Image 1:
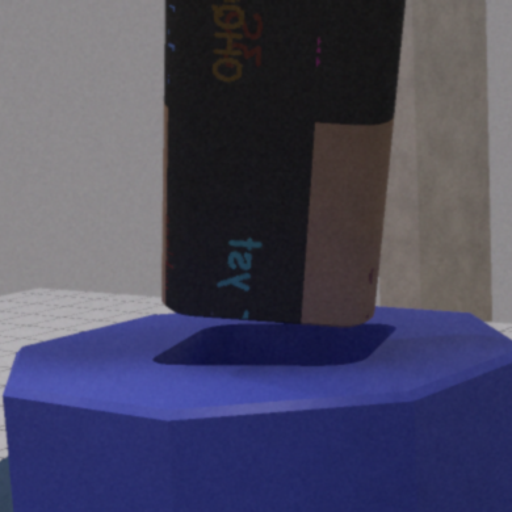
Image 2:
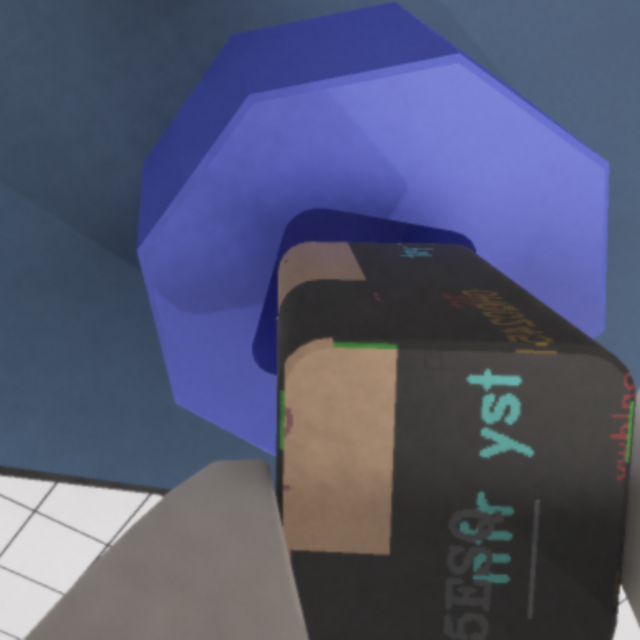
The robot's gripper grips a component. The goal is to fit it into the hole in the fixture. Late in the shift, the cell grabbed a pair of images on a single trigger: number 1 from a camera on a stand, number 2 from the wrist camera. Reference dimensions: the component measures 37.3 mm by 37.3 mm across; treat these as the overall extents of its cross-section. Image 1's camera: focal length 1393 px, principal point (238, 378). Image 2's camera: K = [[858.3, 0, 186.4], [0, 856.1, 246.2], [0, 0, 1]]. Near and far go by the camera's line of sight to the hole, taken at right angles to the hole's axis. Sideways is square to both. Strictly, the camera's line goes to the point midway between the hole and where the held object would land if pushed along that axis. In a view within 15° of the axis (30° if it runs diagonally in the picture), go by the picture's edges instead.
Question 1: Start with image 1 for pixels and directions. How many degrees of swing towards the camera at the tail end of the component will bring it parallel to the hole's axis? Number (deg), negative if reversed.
-18

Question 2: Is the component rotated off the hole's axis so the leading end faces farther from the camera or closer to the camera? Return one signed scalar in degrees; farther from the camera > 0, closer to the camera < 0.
18

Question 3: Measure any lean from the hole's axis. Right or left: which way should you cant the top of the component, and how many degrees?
Left, 6 degrees

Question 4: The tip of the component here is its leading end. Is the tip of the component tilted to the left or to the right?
The tip is tilted to the left.

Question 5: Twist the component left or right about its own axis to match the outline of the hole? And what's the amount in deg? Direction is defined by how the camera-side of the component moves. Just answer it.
Left, 12°

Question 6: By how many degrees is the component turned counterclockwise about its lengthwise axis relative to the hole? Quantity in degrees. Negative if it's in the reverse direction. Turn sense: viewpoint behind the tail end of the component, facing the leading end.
12

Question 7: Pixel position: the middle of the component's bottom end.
(271, 276)

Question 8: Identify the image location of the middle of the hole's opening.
(278, 343)

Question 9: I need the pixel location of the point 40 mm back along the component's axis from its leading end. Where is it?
(284, 61)

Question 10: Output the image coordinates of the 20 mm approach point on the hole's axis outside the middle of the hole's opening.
(272, 234)

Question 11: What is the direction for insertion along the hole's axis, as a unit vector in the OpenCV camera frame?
[0.06, 0.98, 0.21]

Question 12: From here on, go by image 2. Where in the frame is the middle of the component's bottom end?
(377, 339)

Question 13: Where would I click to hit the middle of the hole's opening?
(361, 306)

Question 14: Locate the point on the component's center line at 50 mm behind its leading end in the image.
(419, 440)

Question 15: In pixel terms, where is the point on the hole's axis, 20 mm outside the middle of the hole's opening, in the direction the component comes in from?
(383, 362)

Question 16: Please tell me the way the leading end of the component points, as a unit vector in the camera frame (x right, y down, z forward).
[0.11, -0.16, 0.98]

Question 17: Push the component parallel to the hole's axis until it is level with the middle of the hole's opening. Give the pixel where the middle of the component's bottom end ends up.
(363, 306)

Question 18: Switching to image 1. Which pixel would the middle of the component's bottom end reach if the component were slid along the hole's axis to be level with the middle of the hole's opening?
(275, 343)
